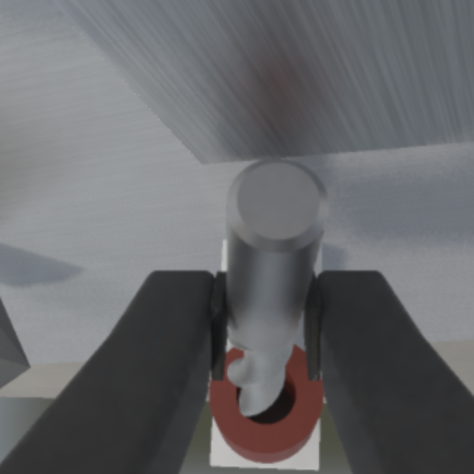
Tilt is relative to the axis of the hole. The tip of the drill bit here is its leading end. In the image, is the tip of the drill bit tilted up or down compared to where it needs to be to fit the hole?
down
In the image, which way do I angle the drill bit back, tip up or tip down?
Tip up
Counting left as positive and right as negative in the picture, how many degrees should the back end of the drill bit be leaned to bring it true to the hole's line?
2°
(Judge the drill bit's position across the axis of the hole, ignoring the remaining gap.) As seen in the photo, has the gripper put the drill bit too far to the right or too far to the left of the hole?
It has put it too far to the left.
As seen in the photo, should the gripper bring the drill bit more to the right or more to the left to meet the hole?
It should bring it more to the right.
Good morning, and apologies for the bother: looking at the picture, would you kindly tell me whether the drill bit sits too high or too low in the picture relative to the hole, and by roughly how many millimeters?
Too low, by 1.5 mm
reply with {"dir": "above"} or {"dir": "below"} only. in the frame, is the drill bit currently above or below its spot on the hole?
{"dir": "below"}
